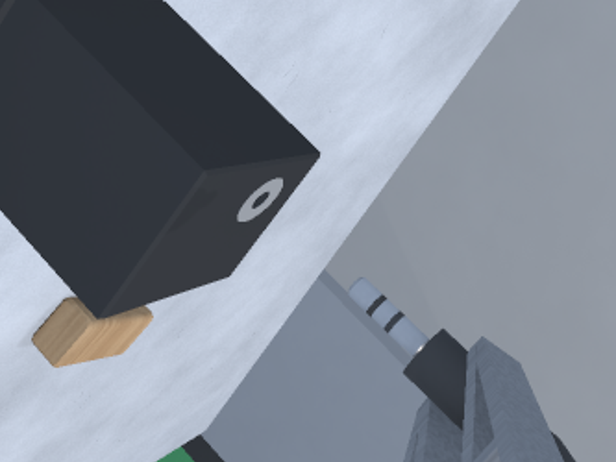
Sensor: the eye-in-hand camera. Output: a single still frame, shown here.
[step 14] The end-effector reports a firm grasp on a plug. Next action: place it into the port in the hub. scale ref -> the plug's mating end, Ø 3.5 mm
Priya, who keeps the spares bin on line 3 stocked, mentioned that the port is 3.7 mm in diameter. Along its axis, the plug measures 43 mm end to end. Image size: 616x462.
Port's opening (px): (260, 199)
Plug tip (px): (354, 283)
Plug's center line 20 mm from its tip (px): (454, 380)
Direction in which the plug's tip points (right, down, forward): [-0.73, -0.65, 0.21]
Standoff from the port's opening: 23 mm
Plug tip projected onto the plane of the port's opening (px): (251, 180)

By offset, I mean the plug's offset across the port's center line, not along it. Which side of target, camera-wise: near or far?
Near.
